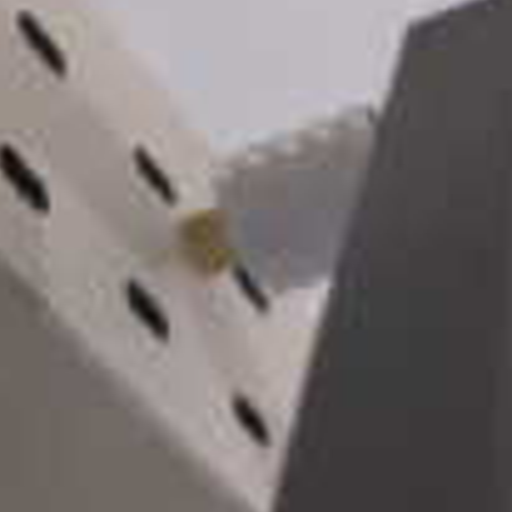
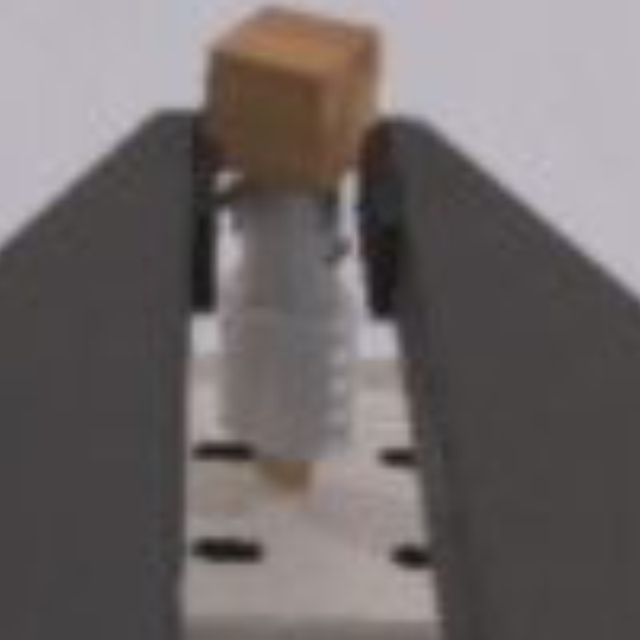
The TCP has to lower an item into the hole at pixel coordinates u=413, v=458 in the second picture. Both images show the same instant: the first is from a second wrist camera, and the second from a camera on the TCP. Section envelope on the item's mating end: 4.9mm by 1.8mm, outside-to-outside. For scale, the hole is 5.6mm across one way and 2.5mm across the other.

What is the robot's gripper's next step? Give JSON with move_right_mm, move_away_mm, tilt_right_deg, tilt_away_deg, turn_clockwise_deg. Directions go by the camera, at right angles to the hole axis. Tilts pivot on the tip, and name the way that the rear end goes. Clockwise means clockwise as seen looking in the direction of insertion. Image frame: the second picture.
{"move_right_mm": 10.0, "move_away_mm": 5.0, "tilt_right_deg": 2, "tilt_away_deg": 1, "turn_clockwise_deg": -29}
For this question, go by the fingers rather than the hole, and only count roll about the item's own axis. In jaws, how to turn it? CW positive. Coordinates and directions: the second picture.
-29°
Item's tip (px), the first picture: [192, 249]
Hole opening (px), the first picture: [251, 288]
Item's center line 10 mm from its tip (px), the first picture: [312, 206]
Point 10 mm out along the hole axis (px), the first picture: [364, 250]
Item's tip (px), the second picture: [283, 476]
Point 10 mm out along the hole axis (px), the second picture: [422, 351]
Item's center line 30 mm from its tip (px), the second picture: [292, 132]
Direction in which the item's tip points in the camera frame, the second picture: [0.00, 0.92, 0.39]
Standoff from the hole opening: 0.7 mm
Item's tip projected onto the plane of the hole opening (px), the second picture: [283, 484]
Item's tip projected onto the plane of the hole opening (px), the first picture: [183, 252]
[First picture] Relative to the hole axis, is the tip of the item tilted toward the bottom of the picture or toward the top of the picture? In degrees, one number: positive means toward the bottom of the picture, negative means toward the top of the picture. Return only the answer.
0
